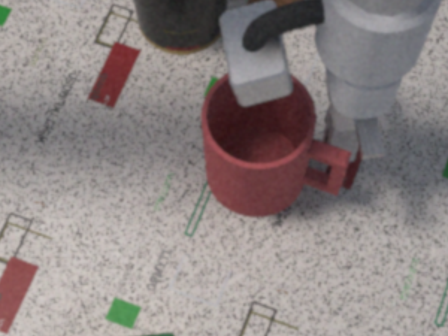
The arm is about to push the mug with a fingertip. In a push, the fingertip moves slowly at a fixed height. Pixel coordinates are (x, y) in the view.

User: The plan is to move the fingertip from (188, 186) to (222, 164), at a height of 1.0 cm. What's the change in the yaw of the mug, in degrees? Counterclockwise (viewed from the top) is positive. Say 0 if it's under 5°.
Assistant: -17
